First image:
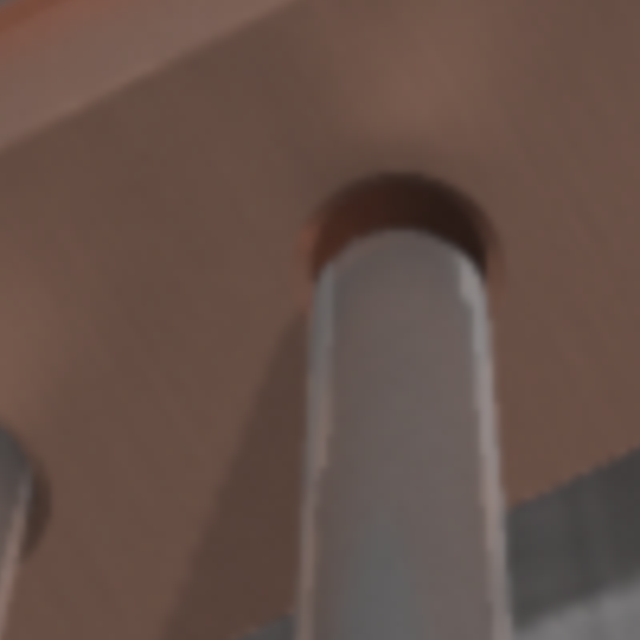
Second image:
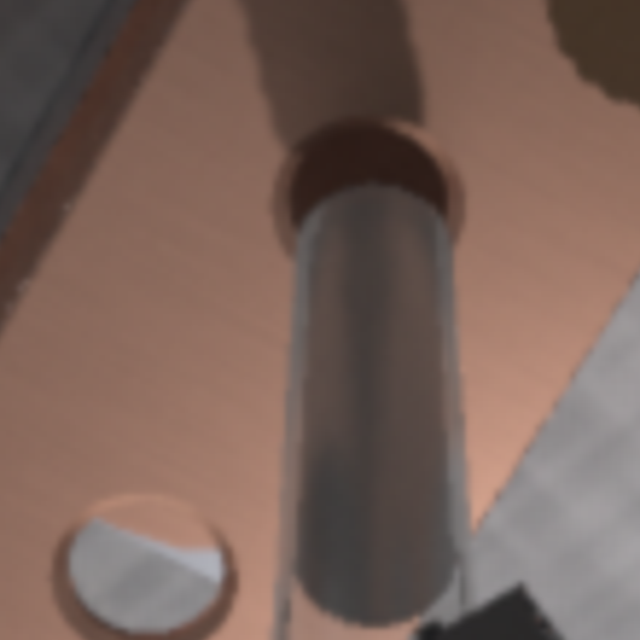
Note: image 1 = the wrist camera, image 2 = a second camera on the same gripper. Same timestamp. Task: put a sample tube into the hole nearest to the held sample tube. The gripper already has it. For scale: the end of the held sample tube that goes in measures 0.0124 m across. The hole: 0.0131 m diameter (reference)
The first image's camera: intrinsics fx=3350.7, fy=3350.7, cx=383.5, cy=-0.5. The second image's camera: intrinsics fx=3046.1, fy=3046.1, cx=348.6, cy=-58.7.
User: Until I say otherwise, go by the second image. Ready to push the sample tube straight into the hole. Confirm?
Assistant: Not yet. Move the sample tube 1 mm to the near side. Then push it straight in.
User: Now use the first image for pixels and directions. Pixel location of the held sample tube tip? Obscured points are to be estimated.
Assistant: [399, 306]
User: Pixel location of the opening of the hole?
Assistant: [398, 272]
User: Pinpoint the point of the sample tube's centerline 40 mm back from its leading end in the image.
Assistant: [403, 571]
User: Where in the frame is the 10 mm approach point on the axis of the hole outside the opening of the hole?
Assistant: [399, 327]
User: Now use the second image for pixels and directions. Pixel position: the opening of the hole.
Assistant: [368, 206]
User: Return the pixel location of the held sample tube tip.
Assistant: [374, 253]
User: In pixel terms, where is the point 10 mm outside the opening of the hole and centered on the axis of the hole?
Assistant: [368, 254]
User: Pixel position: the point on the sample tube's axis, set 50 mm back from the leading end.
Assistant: [374, 559]
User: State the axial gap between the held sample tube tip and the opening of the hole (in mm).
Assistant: 8 mm
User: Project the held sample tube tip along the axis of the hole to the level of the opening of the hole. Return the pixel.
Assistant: [373, 214]
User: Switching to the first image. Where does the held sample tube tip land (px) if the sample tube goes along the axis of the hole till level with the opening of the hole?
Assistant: [398, 262]
